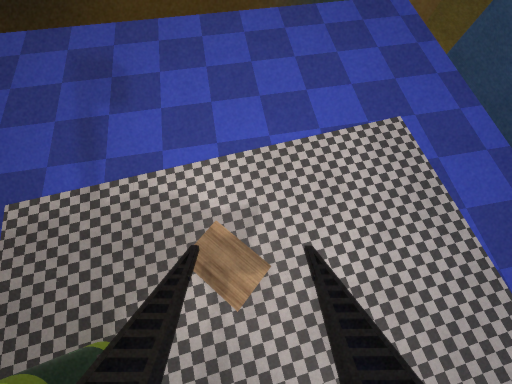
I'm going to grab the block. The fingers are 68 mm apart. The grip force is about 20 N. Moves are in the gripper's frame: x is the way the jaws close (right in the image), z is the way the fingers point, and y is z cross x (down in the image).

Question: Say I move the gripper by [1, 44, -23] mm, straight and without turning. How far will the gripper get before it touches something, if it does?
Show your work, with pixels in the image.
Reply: Path of the gripper's tip: [251, 247] to [252, 324]
Height above the table: 56 mm to 36 mm
Nothing is in the way.
Answer: All the way
